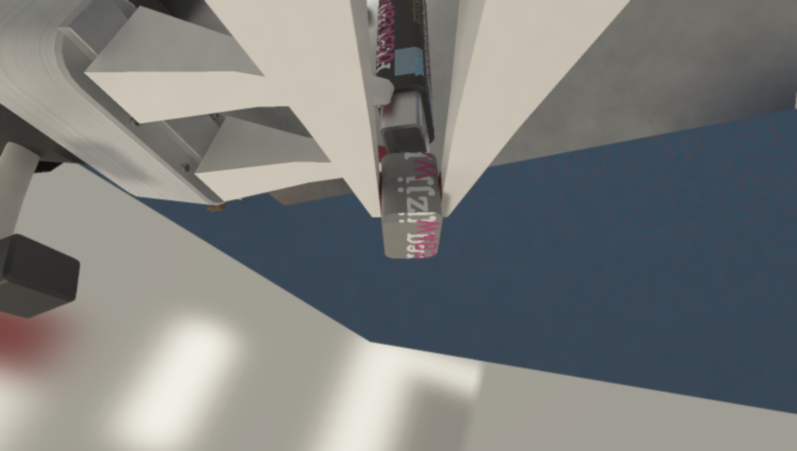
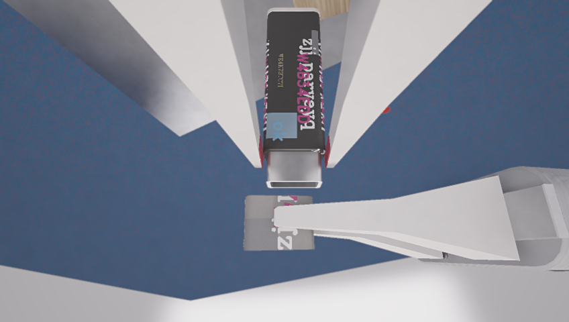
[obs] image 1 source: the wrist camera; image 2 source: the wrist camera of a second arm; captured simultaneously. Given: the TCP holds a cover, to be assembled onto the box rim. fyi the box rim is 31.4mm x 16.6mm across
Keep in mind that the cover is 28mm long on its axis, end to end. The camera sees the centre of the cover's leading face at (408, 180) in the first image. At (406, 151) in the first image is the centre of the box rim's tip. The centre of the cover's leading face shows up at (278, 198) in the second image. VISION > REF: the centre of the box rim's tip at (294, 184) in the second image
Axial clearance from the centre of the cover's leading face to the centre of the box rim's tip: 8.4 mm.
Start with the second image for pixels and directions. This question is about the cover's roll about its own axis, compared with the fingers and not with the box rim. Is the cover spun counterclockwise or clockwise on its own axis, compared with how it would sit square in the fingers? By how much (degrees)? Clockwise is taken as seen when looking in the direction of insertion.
0°
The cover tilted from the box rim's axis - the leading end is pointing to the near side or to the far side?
near side
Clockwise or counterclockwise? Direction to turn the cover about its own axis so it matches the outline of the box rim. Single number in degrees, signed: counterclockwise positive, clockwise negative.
10
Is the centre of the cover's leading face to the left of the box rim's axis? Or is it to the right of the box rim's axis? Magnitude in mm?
9 mm left
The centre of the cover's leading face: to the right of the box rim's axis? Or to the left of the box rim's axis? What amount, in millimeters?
9 mm left
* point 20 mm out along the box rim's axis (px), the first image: (407, 191)
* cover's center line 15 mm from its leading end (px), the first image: (410, 210)
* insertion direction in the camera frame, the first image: [-0.01, -0.87, 0.49]
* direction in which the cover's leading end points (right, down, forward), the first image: [-0.04, -0.86, 0.51]
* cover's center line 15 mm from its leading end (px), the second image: (278, 225)
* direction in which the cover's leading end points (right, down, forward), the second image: [-0.02, -0.96, 0.29]
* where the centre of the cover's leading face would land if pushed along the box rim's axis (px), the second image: (278, 184)
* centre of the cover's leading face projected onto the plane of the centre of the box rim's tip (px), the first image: (408, 165)
